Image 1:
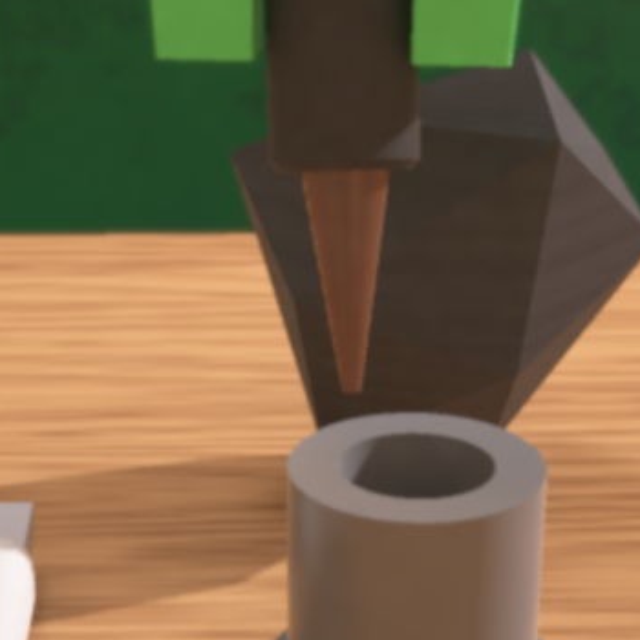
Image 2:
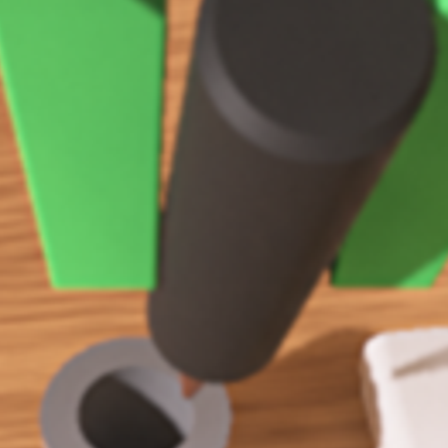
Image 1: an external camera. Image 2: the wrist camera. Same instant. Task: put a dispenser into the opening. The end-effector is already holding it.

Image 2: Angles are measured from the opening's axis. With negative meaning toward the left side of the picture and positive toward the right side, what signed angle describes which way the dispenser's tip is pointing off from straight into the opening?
-5°
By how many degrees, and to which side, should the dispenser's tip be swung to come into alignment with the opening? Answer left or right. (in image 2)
5 degrees, right
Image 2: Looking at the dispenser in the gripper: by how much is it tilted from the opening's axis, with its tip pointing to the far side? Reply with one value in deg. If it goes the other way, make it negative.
17
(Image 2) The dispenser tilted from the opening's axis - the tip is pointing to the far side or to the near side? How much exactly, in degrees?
far side, 17°
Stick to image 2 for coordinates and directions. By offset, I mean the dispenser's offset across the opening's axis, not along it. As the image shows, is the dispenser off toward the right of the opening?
Yes
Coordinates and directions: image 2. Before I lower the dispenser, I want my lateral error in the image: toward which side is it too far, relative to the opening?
The right.
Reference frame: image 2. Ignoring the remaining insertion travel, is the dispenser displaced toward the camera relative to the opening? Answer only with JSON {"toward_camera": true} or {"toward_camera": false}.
{"toward_camera": true}
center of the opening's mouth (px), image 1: (416, 465)
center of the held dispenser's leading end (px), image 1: (351, 392)
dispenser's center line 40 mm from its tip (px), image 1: (340, 12)
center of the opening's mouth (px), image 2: (135, 414)
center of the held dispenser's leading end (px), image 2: (188, 392)
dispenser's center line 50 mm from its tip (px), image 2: (270, 168)
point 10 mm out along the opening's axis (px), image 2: (135, 369)
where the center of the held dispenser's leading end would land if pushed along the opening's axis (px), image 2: (184, 425)
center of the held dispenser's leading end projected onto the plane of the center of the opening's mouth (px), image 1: (350, 455)
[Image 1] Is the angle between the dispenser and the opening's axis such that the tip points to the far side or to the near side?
near side
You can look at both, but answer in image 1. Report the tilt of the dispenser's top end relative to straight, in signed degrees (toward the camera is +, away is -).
-18°
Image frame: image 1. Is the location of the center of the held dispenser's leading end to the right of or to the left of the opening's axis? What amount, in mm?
left, 7.2 mm
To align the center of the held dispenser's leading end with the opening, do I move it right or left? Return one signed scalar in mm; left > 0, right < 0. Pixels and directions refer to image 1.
-7.2
